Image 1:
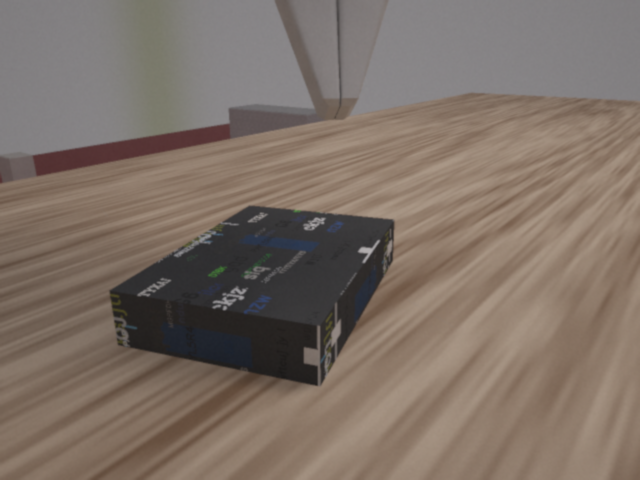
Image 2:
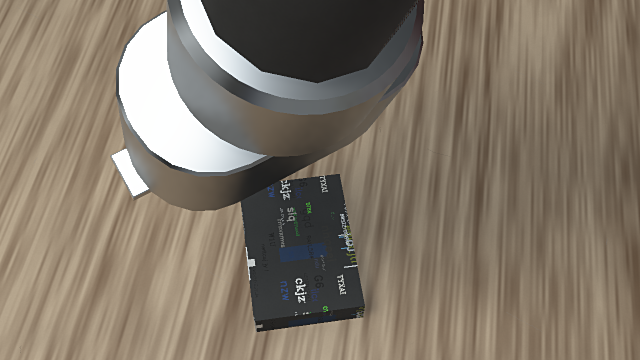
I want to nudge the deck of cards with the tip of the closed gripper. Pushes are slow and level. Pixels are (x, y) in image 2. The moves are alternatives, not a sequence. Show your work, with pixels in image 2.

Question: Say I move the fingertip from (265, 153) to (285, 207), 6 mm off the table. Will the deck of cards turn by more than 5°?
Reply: Center of mass: (299, 249)
Looking along the push, its line passes 1 mm left of the center of mass.
That leaves almost no lever to turn it.
Answer: No.

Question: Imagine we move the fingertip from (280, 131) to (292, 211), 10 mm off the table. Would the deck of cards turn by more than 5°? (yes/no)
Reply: Center of mass: (299, 249)
Looking along the push, its line passes 1 mm right of the center of mass.
That leaves almost no lever to turn it.
Answer: no
